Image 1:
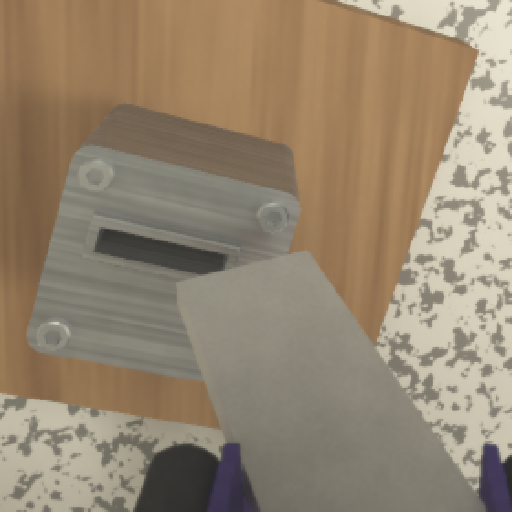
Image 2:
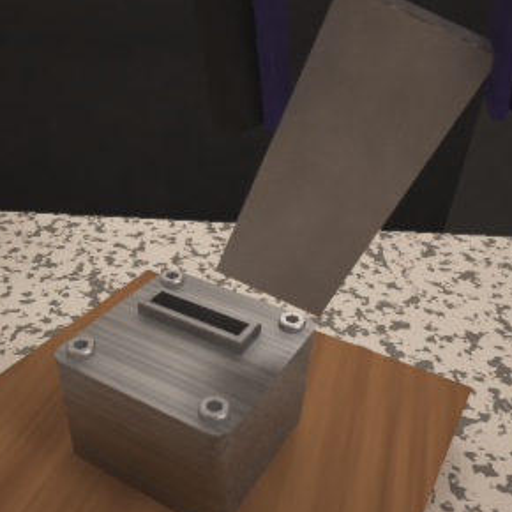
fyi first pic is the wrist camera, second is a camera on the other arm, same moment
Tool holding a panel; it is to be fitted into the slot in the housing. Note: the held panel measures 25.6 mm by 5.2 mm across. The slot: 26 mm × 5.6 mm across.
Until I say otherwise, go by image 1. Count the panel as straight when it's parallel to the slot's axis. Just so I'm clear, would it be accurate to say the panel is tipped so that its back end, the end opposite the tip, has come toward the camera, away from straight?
No
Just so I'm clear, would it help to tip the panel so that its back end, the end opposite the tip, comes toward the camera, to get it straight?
Yes
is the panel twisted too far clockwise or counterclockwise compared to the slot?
counterclockwise
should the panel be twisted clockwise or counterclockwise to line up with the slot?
clockwise
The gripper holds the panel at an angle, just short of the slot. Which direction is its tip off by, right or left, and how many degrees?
Left, 20 degrees
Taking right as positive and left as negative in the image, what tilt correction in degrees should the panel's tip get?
20°
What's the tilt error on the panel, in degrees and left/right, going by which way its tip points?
20° left
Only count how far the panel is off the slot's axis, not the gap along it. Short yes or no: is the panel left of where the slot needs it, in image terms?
No
